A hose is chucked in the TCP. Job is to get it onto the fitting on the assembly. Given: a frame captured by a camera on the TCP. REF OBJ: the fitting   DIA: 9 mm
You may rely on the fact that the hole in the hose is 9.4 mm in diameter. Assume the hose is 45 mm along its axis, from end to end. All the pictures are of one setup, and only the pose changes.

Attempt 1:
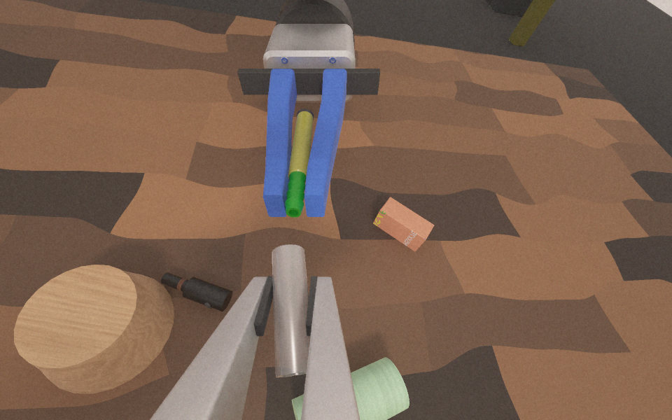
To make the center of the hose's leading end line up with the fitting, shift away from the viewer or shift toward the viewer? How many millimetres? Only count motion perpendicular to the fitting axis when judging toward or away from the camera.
away, 1.3 mm

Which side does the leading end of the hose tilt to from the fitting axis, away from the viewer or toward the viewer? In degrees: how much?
toward, 6 degrees

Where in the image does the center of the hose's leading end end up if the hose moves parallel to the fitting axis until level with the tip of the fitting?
(293, 210)

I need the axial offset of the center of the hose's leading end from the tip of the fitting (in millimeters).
21.5 mm

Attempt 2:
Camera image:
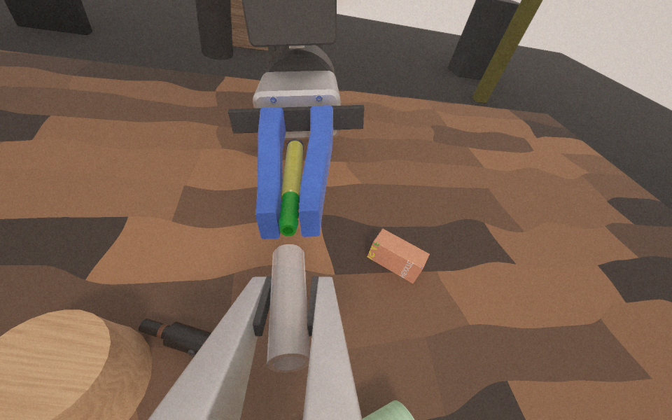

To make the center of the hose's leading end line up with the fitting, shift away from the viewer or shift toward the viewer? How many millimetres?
toward, 4.0 mm

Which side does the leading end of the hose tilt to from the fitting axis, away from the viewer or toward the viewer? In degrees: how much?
away, 1 degree

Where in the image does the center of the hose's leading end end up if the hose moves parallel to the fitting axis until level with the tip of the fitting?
(290, 237)

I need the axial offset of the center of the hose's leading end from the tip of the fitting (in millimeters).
10.3 mm

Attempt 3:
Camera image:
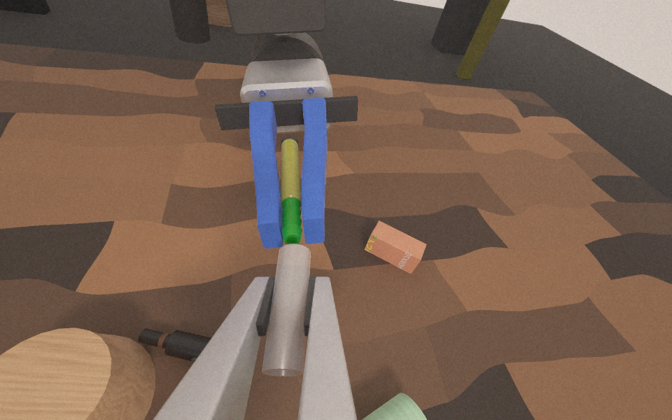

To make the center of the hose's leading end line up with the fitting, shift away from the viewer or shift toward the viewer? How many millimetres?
toward, 1.1 mm

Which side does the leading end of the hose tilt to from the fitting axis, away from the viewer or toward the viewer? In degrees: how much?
toward, 8 degrees

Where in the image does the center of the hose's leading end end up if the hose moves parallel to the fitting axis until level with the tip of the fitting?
(294, 242)

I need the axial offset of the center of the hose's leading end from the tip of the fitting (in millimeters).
5.4 mm

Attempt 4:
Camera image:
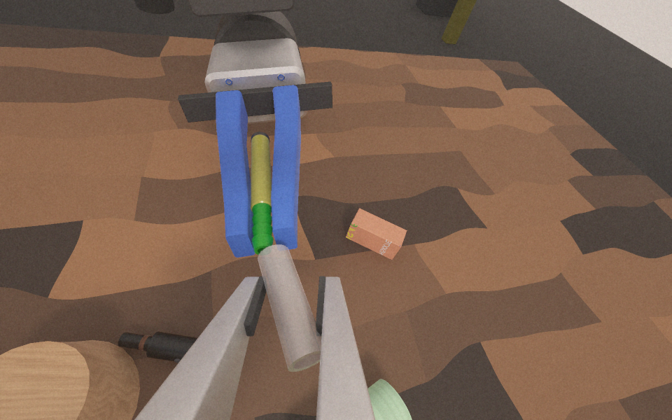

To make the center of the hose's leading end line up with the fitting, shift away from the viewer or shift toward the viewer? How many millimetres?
toward, 0.8 mm

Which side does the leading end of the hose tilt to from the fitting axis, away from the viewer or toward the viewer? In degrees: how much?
away, 4 degrees

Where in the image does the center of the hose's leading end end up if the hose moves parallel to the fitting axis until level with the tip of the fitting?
(273, 251)

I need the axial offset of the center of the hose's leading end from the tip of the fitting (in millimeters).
1.8 mm

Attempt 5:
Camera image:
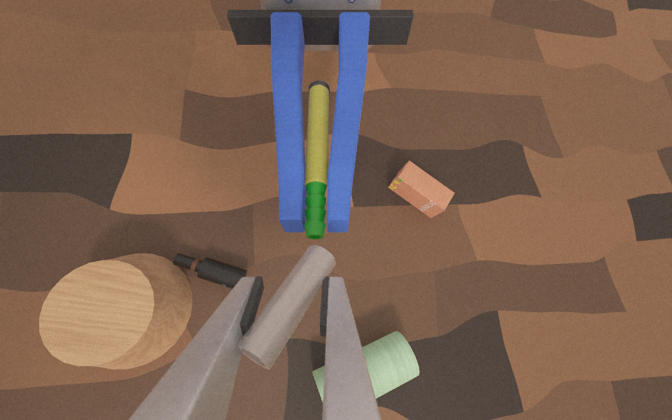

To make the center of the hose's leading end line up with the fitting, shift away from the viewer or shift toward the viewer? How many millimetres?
toward, 4.5 mm

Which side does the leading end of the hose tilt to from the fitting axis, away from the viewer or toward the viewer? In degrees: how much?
away, 19 degrees

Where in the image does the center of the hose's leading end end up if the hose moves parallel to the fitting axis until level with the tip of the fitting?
(322, 240)

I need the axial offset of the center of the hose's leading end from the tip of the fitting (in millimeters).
6.7 mm

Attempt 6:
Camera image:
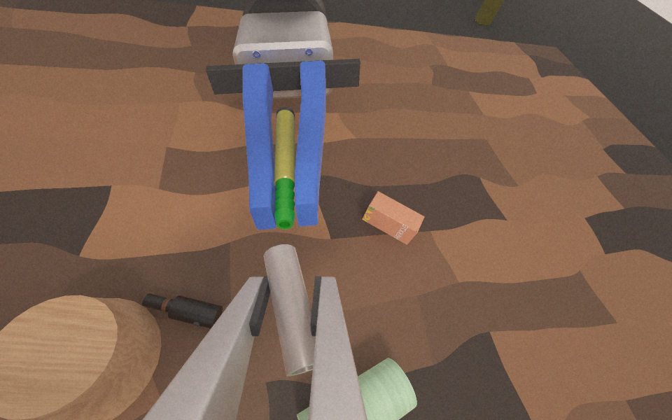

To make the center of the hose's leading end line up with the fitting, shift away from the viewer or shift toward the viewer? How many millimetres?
toward, 4.5 mm

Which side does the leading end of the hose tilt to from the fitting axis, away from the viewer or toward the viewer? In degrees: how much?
toward, 1 degree

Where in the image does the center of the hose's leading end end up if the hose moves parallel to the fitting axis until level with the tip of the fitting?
(280, 230)

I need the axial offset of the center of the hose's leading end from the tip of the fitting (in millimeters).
10.9 mm
